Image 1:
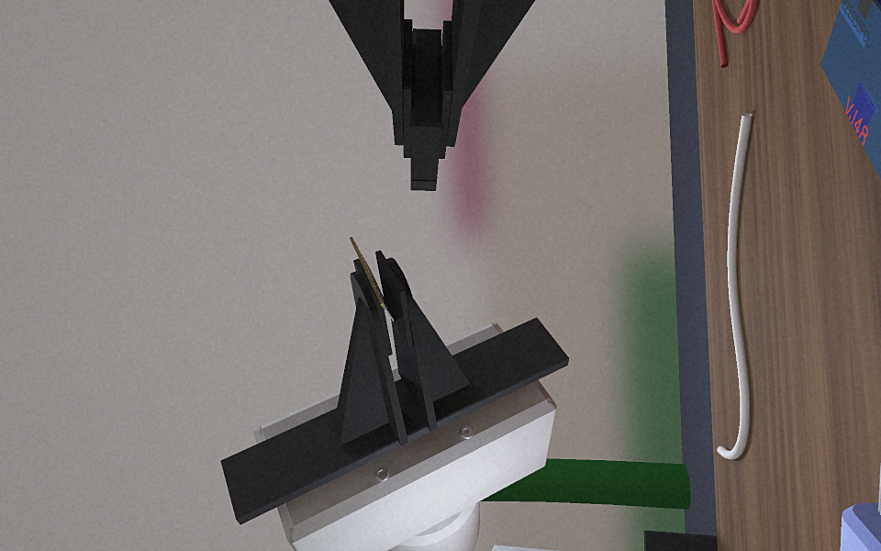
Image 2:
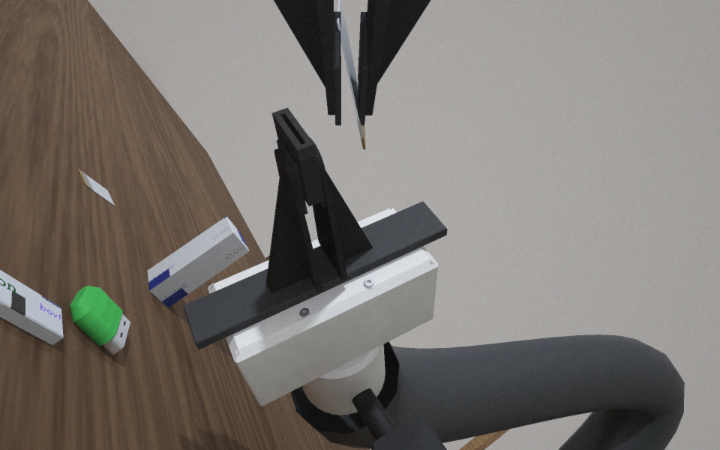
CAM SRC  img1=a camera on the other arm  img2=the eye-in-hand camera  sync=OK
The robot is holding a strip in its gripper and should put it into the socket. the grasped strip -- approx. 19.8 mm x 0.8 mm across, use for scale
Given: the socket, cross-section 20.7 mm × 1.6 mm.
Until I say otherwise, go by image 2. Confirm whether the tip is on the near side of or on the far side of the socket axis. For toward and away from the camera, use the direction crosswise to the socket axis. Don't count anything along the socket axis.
Near side
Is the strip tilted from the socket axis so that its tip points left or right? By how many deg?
Right, 6°
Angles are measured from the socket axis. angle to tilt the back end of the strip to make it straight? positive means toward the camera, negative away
+6°
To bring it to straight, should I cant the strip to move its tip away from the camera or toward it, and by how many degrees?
Tip away from the camera, 6°
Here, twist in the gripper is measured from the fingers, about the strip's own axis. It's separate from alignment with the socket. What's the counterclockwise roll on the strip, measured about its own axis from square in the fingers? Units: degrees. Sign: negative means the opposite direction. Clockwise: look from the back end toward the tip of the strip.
-1
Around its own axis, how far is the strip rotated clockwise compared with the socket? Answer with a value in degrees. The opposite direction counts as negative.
+26
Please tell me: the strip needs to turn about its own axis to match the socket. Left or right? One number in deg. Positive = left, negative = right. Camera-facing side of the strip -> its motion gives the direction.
-26
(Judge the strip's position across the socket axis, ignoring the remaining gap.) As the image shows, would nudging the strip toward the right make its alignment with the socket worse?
Yes
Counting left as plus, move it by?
23.8 mm
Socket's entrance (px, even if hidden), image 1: [423, 147]
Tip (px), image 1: [366, 270]
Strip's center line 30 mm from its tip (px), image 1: [378, 290]
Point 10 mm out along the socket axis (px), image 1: [422, 166]
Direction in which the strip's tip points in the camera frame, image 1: [-0.01, -0.21, -0.98]
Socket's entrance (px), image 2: [292, 127]
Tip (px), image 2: [363, 131]
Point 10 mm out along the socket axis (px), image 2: [287, 104]
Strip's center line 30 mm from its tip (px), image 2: [344, 39]
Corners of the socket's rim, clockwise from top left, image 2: [280, 114], [284, 112], [305, 142], [301, 144]
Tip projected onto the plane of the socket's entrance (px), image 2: [365, 160]
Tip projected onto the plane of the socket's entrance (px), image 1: [362, 252]
